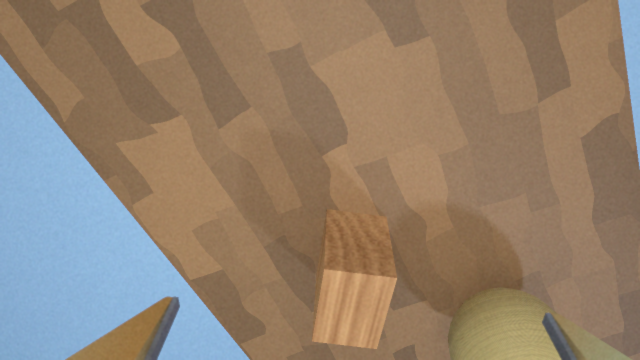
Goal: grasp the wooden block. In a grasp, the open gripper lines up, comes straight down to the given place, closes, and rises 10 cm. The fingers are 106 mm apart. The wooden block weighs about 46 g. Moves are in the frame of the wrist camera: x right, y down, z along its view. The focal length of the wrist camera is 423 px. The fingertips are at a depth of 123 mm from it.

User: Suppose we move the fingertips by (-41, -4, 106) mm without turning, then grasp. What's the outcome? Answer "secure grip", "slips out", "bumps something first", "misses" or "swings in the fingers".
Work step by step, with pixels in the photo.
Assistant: Open fingertips: (168, 238) and (363, 246)
Their height above the table: 11 mm
Way in: a finger hits the wooden block at (369, 299).
Answer: bumps something first

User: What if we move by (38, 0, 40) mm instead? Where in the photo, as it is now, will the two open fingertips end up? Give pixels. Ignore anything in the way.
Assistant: (310, 271) and (585, 283)

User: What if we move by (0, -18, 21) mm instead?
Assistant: (199, 232) and (510, 244)

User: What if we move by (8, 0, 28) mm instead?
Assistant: (227, 278) and (523, 291)

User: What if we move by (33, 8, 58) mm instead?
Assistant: (299, 281) and (547, 291)

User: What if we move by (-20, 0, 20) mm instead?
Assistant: (140, 284) and (451, 297)

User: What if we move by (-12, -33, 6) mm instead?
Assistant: (146, 187) and (491, 200)
